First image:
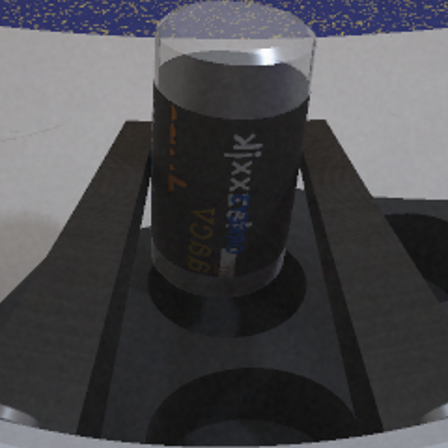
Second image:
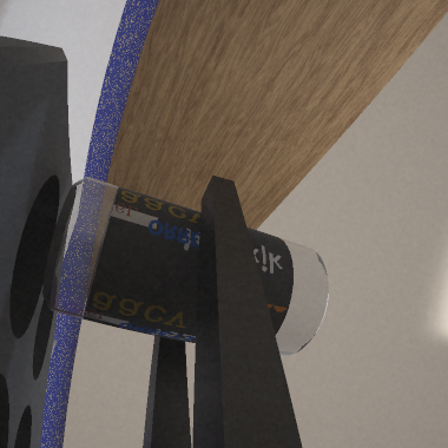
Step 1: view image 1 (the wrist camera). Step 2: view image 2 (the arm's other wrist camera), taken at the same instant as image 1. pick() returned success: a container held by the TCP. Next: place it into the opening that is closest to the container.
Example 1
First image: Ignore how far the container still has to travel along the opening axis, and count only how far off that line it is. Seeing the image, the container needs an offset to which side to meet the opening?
The right

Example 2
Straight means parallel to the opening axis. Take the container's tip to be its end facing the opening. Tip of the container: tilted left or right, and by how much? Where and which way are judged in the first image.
Left by 3°

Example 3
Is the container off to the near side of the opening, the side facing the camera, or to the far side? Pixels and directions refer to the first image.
far
